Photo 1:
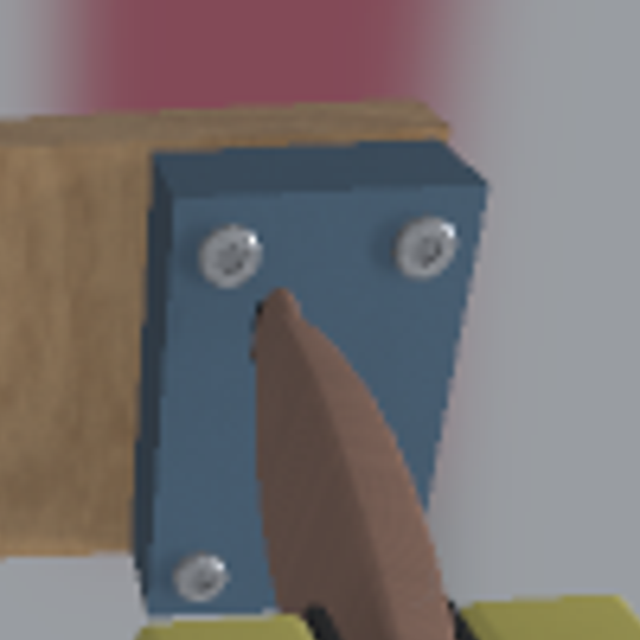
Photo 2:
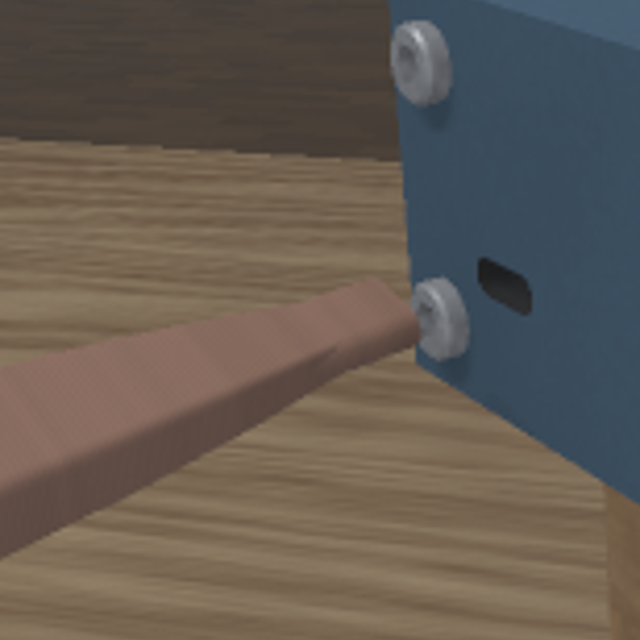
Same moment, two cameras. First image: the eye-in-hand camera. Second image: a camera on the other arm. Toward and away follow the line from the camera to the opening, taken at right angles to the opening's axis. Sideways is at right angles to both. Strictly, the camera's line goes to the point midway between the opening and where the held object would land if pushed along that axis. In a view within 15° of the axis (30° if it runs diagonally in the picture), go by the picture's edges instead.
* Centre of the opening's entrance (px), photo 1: [267, 332]
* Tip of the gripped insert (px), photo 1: [272, 321]
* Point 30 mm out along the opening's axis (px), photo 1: [337, 465]
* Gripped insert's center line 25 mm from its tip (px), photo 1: [307, 434]
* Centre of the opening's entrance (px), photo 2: [504, 285]
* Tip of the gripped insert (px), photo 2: [396, 310]
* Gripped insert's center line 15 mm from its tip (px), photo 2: [184, 388]
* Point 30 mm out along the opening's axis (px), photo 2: [59, 410]
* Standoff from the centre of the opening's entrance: 6 mm
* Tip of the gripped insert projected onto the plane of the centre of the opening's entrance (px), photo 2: [478, 287]
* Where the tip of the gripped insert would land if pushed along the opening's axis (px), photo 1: [259, 298]
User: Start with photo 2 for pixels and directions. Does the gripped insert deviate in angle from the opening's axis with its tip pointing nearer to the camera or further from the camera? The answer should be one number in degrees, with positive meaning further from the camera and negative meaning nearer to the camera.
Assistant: -2
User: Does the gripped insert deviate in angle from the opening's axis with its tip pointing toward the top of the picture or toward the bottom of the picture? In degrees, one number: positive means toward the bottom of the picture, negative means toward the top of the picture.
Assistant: -4
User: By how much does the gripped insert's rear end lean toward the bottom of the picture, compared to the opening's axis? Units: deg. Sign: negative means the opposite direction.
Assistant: 4
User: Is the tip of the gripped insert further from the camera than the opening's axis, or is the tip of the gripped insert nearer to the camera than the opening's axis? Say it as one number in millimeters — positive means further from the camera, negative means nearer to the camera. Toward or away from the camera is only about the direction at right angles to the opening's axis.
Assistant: 4
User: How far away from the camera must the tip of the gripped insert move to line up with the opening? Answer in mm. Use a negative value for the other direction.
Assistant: -4
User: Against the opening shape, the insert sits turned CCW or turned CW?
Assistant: CW
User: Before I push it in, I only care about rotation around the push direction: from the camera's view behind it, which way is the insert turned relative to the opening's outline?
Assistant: Clockwise
